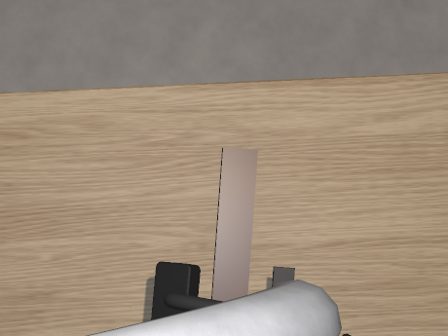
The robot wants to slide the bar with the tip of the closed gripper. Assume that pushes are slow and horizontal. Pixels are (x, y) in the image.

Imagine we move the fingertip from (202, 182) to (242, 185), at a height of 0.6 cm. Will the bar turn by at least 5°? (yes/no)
yes

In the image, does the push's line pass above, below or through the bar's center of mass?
Above it

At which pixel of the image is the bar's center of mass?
(233, 234)

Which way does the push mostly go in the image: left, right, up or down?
right
